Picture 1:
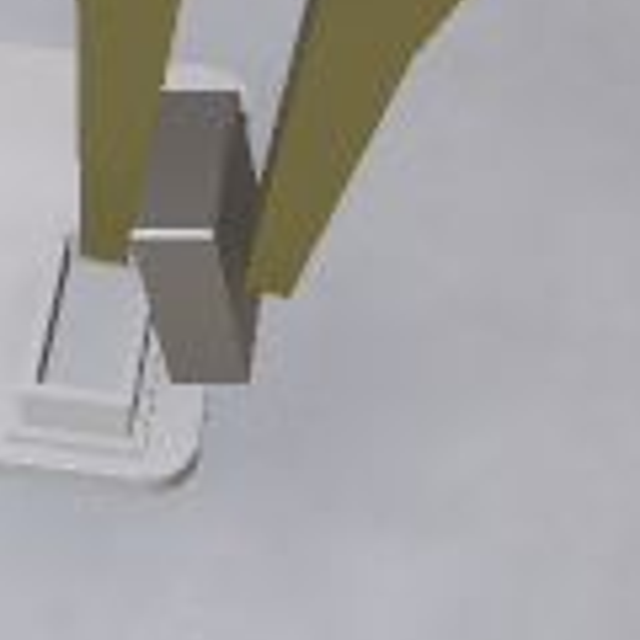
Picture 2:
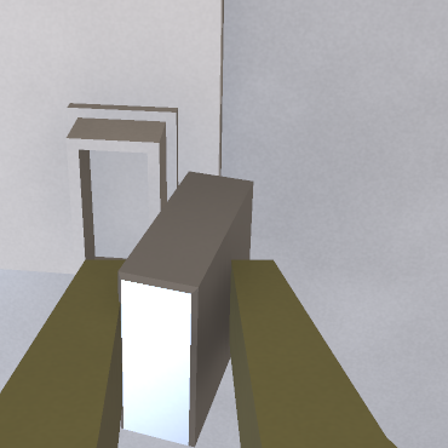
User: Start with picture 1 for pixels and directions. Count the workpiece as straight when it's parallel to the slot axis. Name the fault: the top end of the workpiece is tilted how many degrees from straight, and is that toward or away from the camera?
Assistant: 4 degrees away from the camera

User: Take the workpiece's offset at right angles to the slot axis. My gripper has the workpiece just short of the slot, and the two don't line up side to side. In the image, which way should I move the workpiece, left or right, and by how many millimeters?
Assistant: Left, 19.7 mm

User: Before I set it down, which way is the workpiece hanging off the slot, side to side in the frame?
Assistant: Right

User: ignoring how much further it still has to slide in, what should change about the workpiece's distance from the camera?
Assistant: make it farther

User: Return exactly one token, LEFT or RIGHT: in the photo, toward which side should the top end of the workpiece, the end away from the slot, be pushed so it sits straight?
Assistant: RIGHT

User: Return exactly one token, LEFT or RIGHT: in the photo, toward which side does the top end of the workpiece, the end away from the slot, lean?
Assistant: LEFT

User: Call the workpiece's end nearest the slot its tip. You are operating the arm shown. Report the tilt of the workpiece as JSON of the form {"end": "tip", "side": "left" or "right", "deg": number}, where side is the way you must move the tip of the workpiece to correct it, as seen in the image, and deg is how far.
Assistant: {"end": "tip", "side": "left", "deg": 11}
